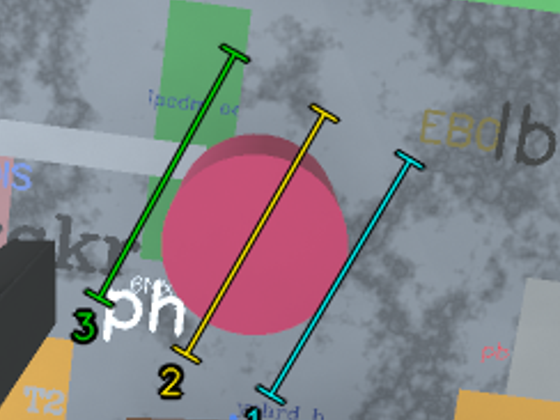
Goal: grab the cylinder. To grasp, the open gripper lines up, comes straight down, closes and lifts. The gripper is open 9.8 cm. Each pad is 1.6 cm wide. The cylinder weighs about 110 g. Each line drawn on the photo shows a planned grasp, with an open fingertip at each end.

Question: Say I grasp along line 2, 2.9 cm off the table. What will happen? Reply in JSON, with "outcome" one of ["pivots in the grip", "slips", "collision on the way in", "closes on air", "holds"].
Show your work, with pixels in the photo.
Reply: Open fingertips: [186, 354] and [324, 113]
Way in: clear.
The fingers overlap it by 1.1 cm from their tips.
Width at the pads: 6.1 cm
Once gripped, the pads press on it head-on.
Weight: about 110 g
Center of mass: [255, 228], 0.1 cm horizontally from the middle of where it's gripped
The pads can hold that.
Answer: {"outcome": "holds"}
